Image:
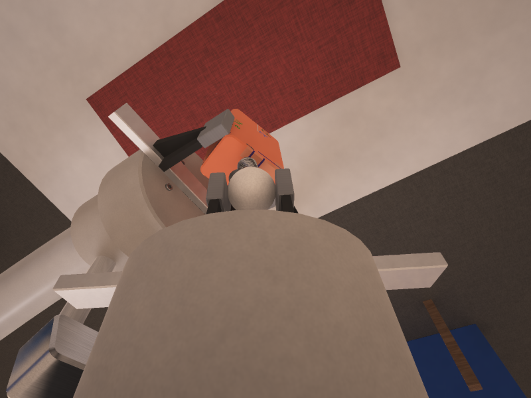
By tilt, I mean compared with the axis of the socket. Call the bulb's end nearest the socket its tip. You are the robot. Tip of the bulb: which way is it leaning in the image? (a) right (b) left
b

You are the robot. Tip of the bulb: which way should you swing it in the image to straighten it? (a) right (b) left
a

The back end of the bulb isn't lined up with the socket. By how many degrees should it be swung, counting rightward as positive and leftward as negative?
-6°

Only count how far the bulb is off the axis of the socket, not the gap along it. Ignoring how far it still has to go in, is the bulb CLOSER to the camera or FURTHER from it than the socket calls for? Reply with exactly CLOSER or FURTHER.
CLOSER

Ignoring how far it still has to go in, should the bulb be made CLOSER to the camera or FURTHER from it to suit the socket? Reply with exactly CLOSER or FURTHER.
FURTHER

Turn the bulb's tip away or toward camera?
away

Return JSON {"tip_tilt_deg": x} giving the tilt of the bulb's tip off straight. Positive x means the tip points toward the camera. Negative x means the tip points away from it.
{"tip_tilt_deg": 2}

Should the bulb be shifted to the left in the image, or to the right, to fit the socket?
It should be shifted to the left.

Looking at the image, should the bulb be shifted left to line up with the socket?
Yes

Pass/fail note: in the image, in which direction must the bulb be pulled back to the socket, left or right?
Left
